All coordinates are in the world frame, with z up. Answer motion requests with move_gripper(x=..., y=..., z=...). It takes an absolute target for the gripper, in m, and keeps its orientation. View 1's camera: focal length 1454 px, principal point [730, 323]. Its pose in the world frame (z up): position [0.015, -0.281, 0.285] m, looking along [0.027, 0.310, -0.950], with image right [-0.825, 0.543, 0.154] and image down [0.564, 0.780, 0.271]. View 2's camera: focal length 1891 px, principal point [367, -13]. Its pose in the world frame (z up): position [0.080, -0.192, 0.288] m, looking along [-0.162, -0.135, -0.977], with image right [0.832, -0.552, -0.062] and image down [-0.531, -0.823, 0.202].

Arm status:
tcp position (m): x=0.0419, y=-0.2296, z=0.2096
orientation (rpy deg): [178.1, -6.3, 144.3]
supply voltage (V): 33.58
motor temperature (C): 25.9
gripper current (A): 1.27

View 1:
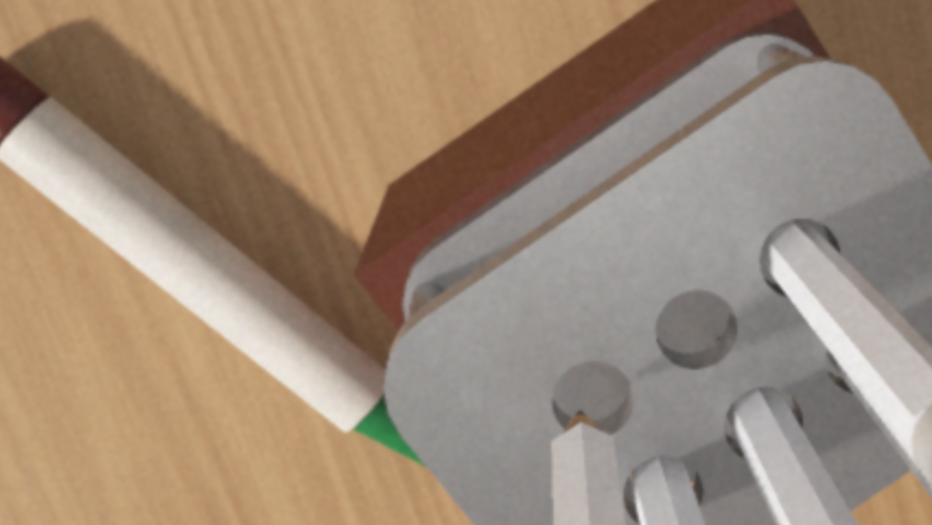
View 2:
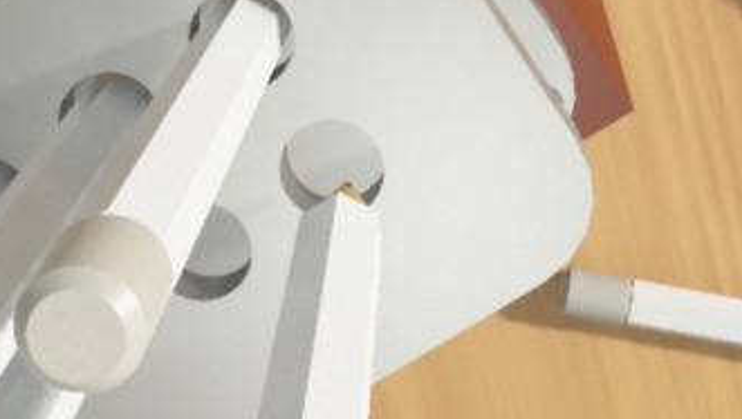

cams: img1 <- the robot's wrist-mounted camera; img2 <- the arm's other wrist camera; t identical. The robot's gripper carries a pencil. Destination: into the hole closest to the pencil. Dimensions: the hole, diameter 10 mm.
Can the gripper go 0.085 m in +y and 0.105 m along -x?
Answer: move_gripper(x=-0.0631, y=-0.1446, z=0.2096)
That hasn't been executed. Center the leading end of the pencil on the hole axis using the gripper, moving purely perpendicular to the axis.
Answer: move_gripper(x=0.0404, y=-0.2285, z=0.2096)
